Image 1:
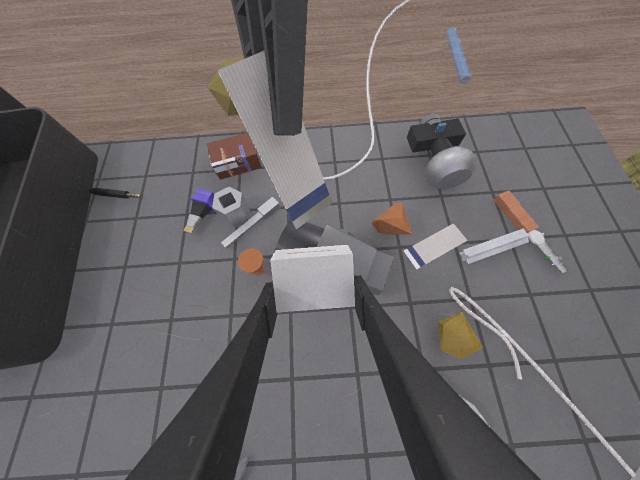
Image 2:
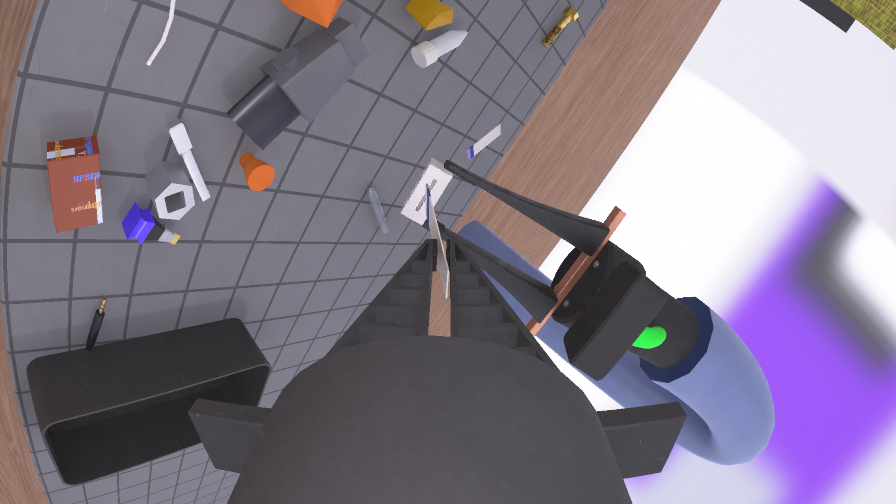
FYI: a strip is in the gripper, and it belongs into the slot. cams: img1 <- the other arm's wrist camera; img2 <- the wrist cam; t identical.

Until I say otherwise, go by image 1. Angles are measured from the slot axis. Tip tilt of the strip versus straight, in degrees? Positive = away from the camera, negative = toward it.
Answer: +24°
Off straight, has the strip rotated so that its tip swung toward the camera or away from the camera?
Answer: Away from the camera
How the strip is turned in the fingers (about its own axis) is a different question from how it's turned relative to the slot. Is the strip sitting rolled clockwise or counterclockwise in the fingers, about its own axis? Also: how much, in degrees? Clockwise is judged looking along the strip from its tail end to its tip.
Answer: 2° clockwise
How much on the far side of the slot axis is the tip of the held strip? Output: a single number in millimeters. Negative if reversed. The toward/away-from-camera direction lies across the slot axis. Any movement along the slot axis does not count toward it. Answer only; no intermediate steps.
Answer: 0.0
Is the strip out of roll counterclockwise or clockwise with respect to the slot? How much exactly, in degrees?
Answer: 32° counterclockwise
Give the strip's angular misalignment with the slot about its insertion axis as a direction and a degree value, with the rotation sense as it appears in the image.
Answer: anticlockwise 32 deg
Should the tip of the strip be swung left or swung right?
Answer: It should be swung left.
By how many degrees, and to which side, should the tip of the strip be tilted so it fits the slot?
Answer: 16° to the left
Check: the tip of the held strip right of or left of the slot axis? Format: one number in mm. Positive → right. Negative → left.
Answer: +2.3
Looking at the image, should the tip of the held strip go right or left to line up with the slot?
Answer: left
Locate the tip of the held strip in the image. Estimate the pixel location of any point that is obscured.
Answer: (314,215)
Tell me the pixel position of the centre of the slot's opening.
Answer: (311,251)
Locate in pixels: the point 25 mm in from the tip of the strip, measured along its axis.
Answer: (291,161)
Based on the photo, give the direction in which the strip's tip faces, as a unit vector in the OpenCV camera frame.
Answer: [0.33, 0.75, 0.58]
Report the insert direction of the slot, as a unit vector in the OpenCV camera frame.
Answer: [0.07, 0.97, 0.22]
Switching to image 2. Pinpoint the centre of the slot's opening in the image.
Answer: (425,195)
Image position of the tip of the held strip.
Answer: (426,198)
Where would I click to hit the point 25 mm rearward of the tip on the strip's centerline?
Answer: (434,231)
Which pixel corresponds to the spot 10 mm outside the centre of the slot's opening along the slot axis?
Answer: (425,199)
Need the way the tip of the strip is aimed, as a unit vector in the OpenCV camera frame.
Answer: [-0.19, -0.73, 0.65]
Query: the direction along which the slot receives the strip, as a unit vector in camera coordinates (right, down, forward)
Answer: [0.00, -0.37, 0.93]
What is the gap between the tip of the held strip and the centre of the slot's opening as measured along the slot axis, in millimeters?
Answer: 15.7
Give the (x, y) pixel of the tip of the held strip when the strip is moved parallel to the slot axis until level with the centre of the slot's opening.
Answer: (428,191)
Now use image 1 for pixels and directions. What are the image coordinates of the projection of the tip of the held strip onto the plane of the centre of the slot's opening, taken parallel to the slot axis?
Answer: (317,250)
